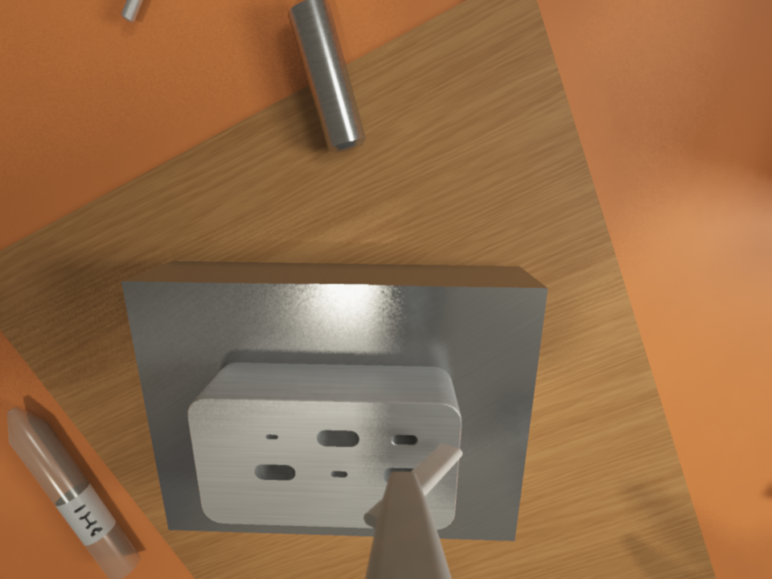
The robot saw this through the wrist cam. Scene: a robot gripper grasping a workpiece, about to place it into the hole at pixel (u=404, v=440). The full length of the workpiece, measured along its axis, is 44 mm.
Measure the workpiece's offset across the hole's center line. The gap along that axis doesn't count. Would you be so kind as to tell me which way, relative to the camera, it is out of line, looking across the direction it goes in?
Toward the camera

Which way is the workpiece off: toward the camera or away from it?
Toward the camera, 1 mm.

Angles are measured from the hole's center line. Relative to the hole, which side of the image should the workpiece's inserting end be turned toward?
Left

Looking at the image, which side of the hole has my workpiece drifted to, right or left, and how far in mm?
Right, 15 mm

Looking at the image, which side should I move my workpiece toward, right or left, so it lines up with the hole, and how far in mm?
Left, 15 mm

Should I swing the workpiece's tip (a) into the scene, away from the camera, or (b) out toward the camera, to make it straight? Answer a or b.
b
